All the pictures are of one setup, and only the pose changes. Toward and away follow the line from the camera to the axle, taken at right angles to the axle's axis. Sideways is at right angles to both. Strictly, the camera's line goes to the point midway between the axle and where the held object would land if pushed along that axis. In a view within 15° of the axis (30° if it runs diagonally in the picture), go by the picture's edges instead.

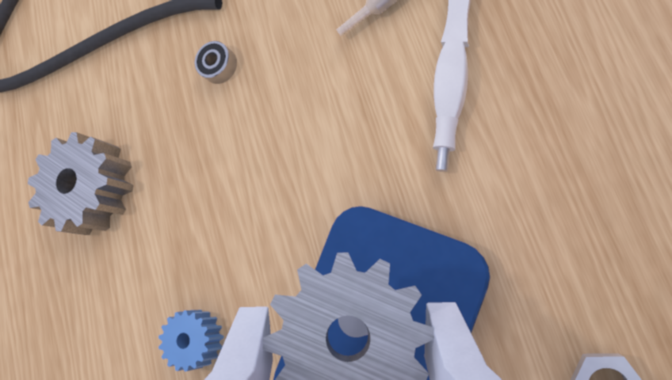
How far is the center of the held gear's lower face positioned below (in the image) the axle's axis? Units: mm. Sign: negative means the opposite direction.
4.6
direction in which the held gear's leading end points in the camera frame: [0.02, 0.21, 0.98]

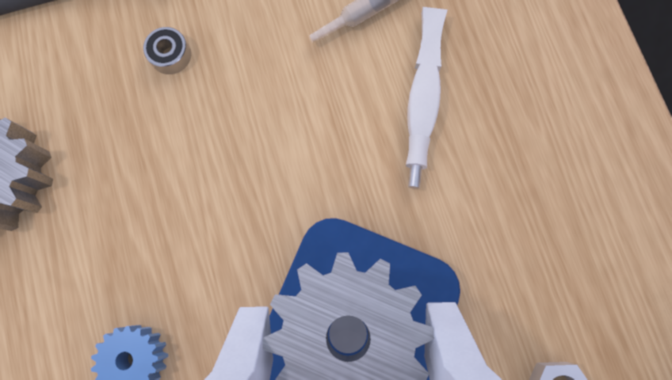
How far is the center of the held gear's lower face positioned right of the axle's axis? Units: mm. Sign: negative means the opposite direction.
0.0
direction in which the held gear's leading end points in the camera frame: [0.02, 0.21, 0.98]

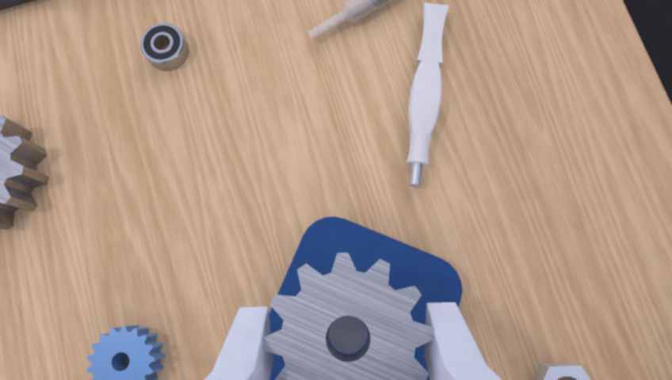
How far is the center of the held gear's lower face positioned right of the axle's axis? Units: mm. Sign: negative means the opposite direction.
0.0
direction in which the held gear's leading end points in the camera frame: [0.02, 0.21, 0.98]

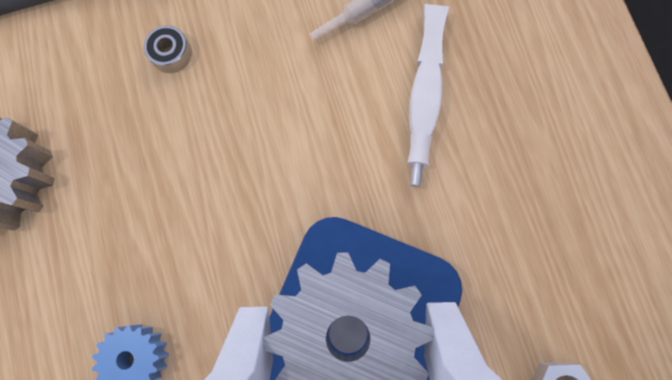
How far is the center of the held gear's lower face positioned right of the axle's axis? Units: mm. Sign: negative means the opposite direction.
0.0
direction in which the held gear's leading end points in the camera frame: [0.02, 0.21, 0.98]

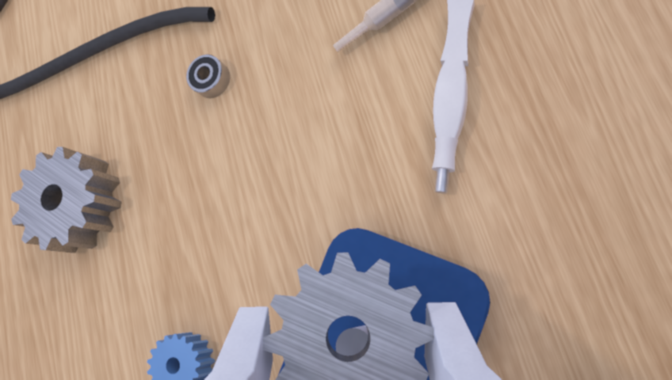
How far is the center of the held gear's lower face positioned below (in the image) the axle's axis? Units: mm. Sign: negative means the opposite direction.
-4.2
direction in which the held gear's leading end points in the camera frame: [0.02, 0.21, 0.98]

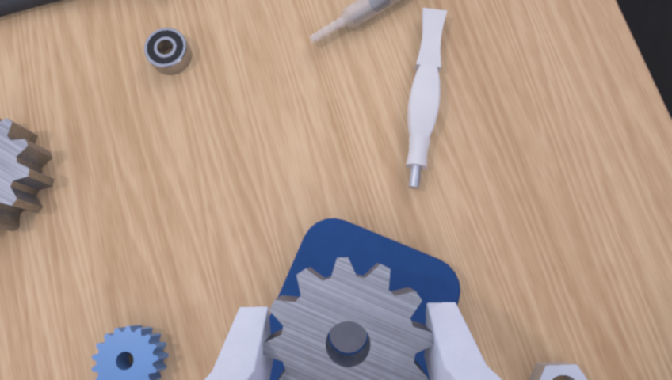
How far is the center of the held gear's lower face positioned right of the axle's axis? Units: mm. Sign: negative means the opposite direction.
-0.1
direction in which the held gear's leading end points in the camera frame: [0.02, 0.12, 0.99]

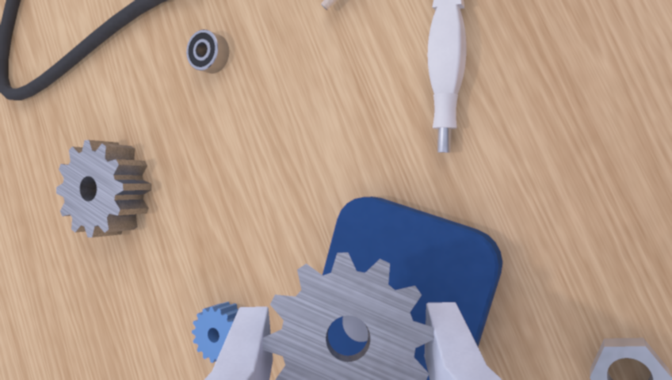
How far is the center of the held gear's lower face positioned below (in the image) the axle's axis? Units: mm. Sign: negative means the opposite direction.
1.4
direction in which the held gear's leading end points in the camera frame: [0.02, 0.21, 0.98]

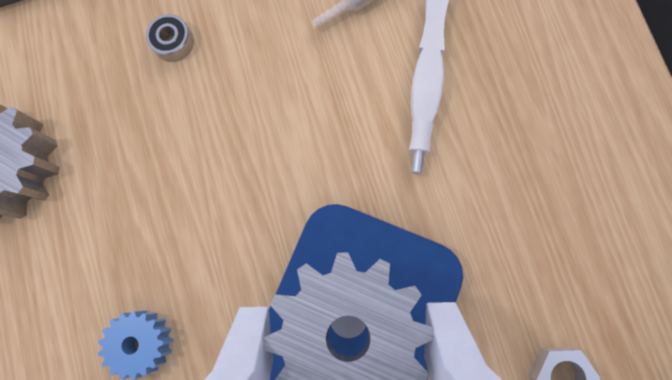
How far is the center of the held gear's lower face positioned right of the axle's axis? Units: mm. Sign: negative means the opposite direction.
0.0
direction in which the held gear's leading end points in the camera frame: [0.02, 0.21, 0.98]
